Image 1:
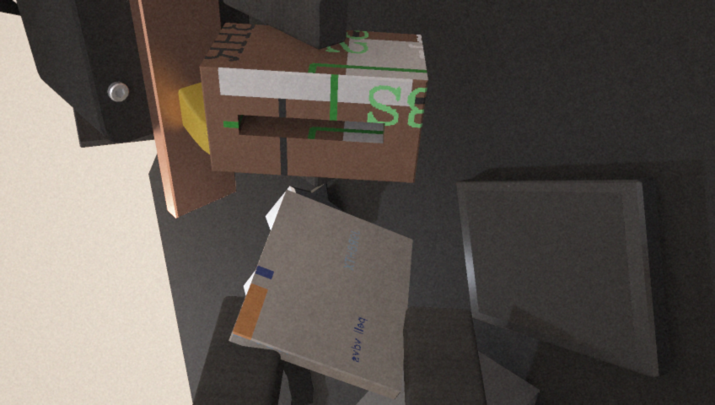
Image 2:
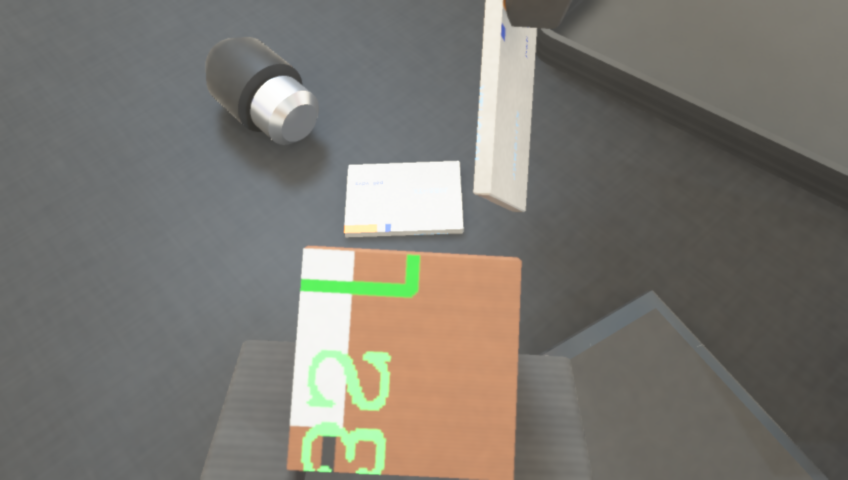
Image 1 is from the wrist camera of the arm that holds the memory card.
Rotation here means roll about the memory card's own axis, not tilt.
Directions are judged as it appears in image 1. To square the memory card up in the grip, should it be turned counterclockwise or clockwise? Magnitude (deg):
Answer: counterclockwise, 19°
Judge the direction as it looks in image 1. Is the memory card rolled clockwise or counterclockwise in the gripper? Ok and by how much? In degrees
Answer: clockwise, 19°
